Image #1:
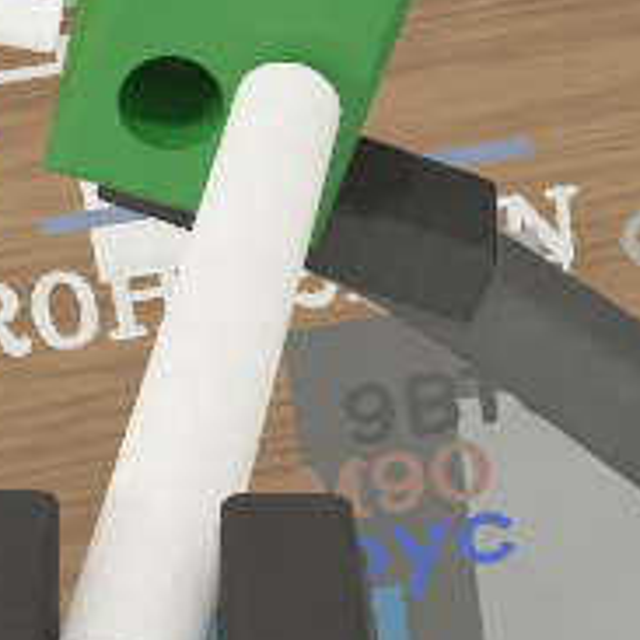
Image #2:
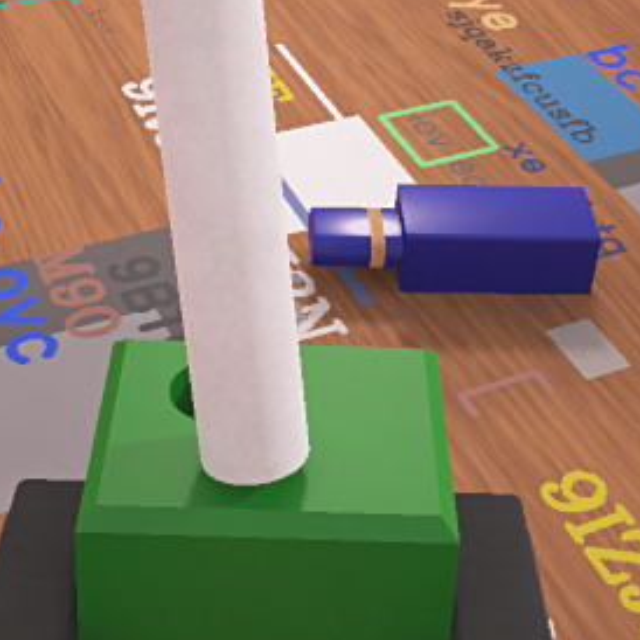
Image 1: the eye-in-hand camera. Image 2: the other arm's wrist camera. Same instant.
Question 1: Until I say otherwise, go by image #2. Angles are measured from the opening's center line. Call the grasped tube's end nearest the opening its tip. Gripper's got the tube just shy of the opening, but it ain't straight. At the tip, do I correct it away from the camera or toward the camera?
Away

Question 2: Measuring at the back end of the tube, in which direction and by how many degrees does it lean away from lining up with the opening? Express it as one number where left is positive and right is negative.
+7°

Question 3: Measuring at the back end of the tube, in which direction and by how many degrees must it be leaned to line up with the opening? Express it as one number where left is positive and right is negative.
-7°

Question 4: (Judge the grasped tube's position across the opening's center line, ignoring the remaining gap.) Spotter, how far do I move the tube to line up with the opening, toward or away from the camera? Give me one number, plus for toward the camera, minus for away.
-9.1 mm

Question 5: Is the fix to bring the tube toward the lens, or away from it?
Away from the lens, 9.1 mm.

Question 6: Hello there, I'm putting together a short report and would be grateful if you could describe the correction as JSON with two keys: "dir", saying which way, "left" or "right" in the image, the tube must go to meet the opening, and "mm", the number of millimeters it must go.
{"dir": "left", "mm": 2.9}
